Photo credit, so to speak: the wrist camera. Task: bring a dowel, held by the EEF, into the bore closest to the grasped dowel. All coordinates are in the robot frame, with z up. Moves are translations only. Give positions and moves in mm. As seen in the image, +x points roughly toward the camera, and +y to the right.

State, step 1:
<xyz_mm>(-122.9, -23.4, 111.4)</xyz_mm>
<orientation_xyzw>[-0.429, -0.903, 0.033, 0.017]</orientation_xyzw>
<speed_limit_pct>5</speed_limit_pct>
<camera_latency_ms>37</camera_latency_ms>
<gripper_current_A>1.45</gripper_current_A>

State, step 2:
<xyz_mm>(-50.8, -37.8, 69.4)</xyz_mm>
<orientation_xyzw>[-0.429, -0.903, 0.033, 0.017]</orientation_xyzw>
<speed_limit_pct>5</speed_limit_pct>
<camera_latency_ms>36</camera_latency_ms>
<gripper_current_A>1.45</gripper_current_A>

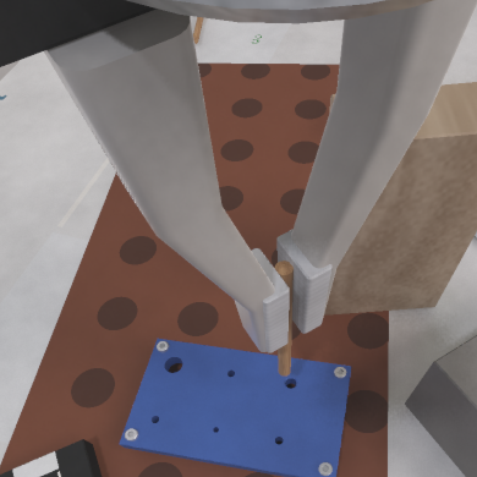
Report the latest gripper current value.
1.45 A

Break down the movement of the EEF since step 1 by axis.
(72.1, -14.4, -42.0)

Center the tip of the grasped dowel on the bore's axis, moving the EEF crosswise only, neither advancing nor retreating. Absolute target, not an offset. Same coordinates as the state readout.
(-56.6, -36.0, 69.4)

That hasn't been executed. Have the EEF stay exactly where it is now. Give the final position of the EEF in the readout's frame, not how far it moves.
(-50.8, -37.8, 69.4)
